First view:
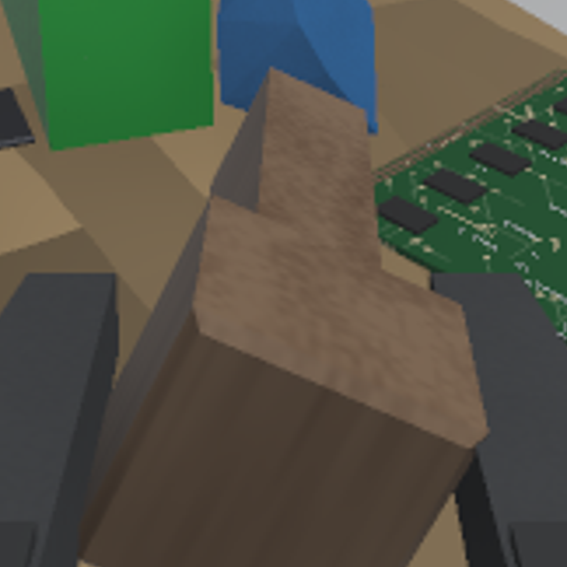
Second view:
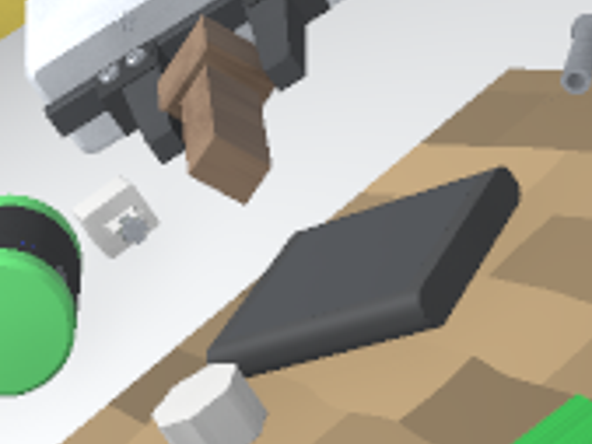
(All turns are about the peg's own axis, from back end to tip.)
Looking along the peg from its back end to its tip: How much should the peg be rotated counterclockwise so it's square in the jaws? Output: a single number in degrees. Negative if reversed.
25

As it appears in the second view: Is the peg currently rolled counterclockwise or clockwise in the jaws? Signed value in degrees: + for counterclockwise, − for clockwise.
25

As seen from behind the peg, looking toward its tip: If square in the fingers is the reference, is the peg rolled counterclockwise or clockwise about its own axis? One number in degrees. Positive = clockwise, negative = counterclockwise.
25

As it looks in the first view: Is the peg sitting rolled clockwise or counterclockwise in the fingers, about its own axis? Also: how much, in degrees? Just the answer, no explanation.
25° clockwise
